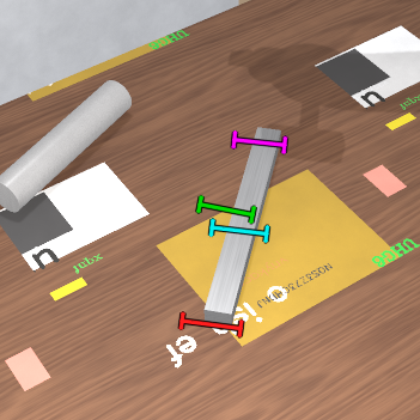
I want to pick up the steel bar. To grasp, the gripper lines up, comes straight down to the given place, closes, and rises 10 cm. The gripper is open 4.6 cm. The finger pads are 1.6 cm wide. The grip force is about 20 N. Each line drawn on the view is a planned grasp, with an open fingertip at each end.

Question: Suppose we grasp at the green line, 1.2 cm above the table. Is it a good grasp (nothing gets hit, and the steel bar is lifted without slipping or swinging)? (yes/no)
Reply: no
